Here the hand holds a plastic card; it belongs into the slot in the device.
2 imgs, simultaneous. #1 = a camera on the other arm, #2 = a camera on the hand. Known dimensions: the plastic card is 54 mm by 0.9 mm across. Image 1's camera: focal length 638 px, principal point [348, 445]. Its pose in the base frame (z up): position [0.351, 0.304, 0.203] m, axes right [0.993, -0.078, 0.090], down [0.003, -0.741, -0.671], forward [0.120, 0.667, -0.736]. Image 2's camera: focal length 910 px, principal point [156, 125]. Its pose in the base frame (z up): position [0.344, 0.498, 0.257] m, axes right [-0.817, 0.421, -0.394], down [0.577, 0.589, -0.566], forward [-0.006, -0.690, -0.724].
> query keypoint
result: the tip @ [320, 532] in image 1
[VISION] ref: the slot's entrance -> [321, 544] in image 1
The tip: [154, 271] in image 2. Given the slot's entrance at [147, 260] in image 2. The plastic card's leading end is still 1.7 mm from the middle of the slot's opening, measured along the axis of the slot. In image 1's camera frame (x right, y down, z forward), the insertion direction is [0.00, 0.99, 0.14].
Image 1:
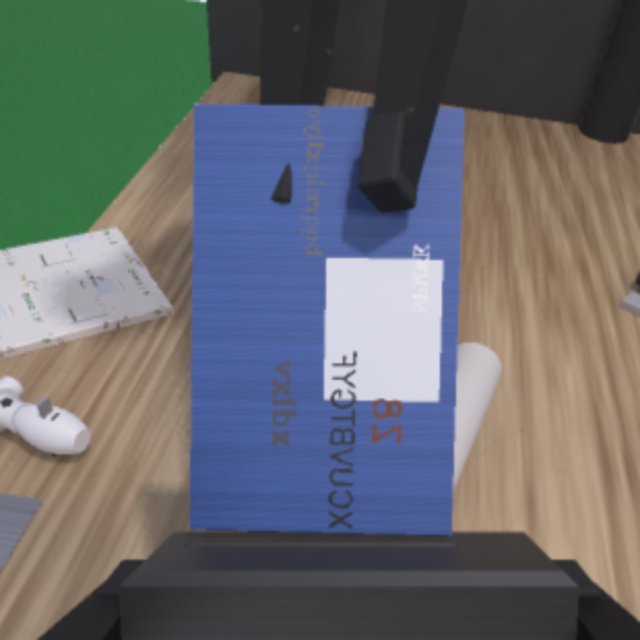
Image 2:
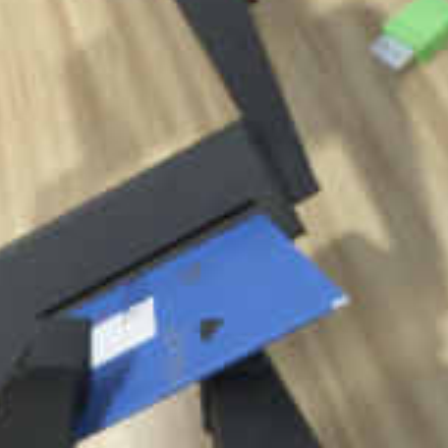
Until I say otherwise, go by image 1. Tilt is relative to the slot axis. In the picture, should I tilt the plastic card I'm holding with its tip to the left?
No

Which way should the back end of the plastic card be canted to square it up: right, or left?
It should be canted left.

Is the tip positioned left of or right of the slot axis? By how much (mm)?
0 mm

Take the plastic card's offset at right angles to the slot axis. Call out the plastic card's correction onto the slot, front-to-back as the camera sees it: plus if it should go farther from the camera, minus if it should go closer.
-3 mm

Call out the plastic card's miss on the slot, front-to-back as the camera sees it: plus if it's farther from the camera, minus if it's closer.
+3 mm

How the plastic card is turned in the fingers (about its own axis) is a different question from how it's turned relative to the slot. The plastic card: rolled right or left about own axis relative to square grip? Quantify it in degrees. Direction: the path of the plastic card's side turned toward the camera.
28.3° right
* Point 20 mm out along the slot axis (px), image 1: [320, 446]
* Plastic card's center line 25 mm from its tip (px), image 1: [323, 411]
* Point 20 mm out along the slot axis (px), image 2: [145, 268]
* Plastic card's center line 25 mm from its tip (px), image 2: [155, 295]
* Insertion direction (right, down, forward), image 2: [0.02, 0.07, 1.00]
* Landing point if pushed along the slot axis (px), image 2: [154, 270]
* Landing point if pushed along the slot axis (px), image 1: [320, 540]
